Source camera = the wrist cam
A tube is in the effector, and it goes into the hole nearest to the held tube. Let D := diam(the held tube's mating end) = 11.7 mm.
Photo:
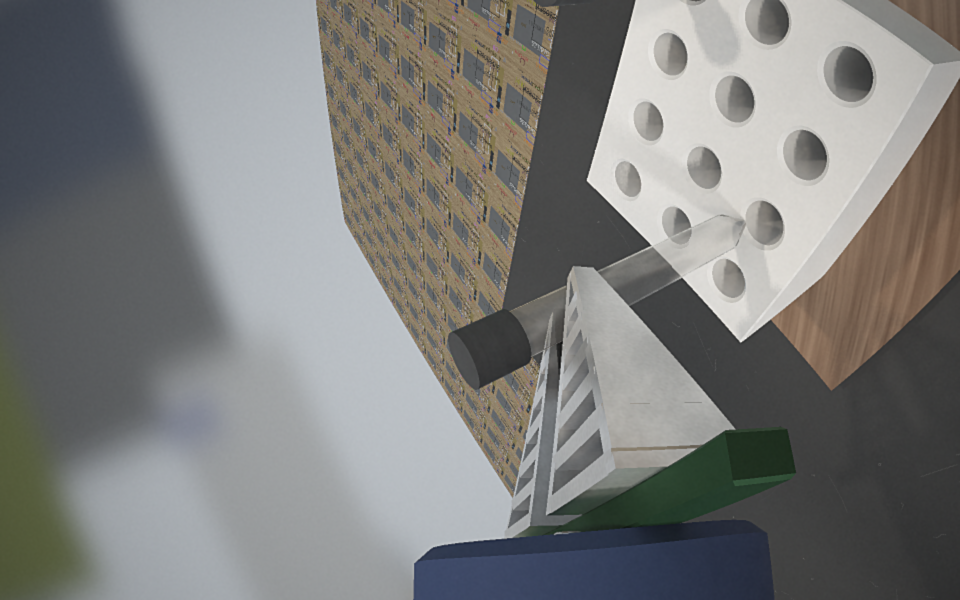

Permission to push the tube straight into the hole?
Not yet. Move the tube 3.3 mm down in the image and 6.9 mm toward the camera. Then push it straight in.
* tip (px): (742, 223)
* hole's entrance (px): (761, 224)
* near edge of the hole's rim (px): (778, 215)
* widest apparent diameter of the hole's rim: 47 px
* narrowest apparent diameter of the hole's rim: 36 px
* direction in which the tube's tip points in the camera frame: [0.86, -0.37, 0.35]
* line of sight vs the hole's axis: 36.8 degrees
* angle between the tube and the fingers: 59.7 degrees
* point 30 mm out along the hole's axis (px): (707, 255)
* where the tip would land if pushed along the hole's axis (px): (742, 222)
